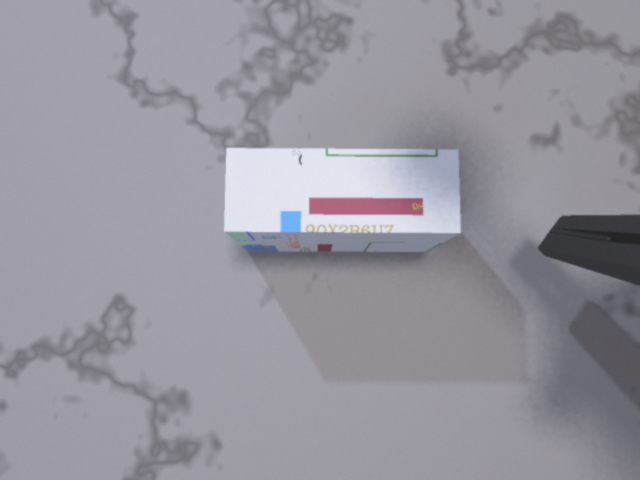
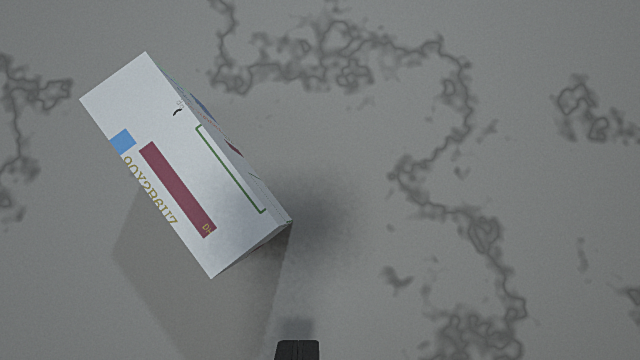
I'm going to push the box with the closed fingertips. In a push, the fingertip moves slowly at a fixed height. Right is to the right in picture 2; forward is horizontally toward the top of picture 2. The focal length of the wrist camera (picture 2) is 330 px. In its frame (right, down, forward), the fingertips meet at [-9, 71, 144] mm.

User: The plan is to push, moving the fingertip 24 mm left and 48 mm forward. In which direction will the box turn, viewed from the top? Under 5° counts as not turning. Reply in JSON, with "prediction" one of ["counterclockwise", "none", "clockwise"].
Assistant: {"prediction": "none"}

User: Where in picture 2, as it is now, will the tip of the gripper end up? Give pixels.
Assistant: [246, 231]

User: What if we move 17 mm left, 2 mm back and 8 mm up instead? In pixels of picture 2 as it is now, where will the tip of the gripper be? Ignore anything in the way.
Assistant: [254, 357]

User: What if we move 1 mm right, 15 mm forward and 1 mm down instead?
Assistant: [301, 307]
